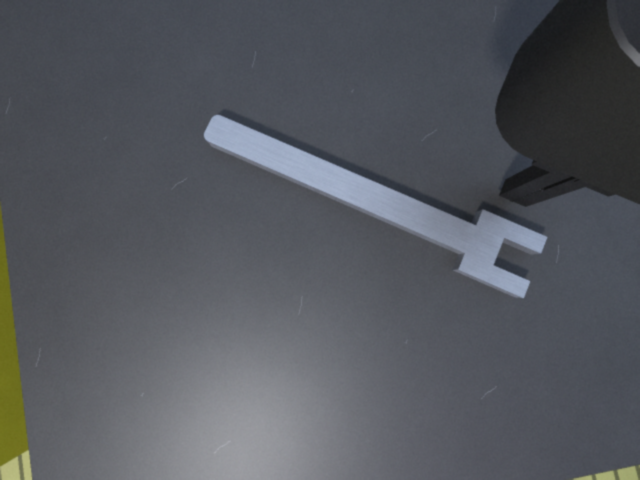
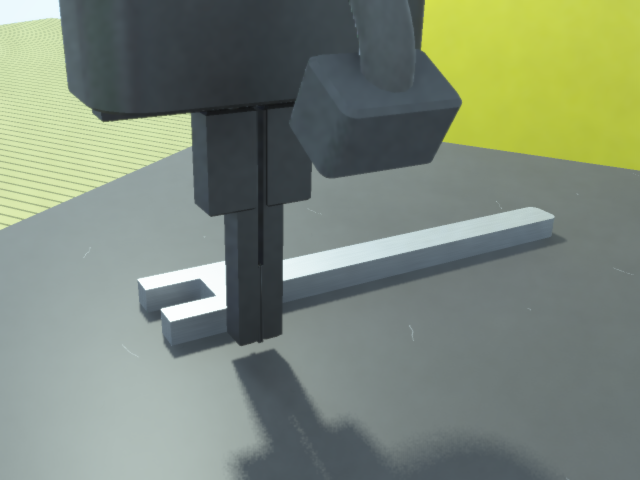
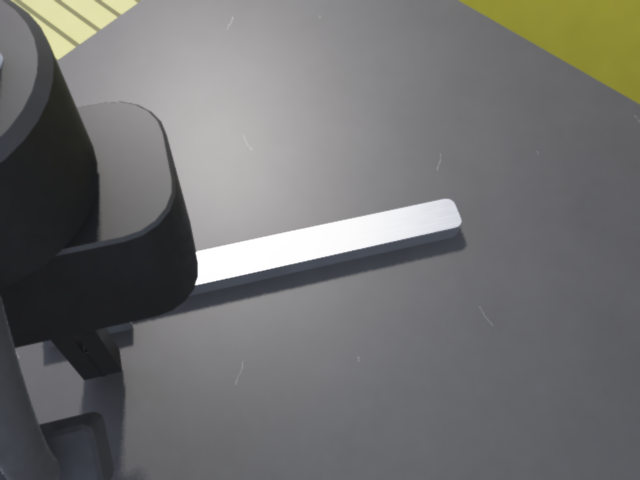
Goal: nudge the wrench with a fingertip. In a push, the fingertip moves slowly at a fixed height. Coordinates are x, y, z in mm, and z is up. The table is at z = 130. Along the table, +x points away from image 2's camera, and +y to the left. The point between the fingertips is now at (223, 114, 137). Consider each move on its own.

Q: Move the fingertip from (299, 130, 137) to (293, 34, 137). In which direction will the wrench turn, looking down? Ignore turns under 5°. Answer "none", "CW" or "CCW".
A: none

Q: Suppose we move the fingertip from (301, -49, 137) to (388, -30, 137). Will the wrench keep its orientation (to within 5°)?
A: No

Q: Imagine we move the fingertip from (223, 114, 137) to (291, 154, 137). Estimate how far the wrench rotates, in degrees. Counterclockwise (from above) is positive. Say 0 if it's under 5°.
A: -27
